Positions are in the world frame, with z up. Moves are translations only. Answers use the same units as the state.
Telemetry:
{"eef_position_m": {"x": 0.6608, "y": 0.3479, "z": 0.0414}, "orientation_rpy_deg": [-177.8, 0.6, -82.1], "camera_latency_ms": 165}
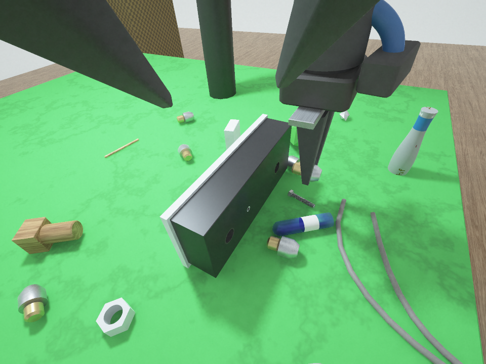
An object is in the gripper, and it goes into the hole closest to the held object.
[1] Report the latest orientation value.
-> [-177.8, 0.6, -82.1]
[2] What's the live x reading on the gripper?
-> 0.6608
